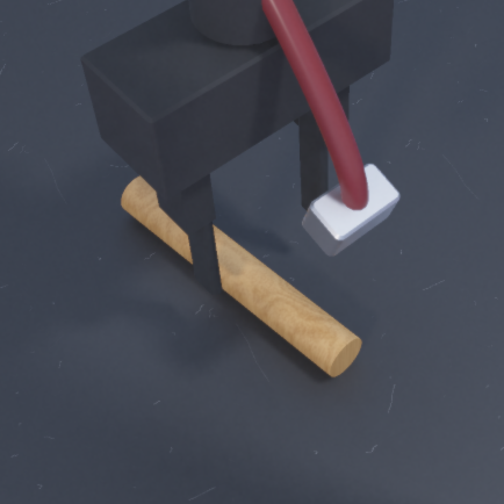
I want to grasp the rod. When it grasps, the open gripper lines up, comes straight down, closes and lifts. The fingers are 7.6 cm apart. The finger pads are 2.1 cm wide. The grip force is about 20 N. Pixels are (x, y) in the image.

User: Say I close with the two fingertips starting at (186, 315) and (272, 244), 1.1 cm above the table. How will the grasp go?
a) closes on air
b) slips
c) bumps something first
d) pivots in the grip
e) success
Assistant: e
